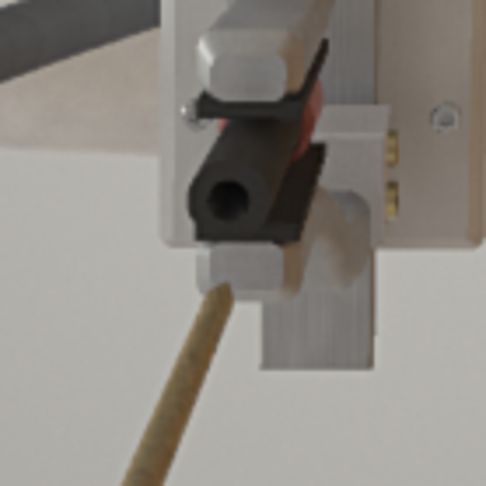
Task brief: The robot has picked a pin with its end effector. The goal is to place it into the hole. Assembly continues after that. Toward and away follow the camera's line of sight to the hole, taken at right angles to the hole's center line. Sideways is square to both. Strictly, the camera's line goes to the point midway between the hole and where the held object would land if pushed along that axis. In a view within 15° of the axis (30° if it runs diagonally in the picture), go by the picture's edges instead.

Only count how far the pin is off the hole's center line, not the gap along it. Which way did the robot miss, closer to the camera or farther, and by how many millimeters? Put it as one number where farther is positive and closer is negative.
+8 mm
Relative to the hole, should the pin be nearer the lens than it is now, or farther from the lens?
Nearer
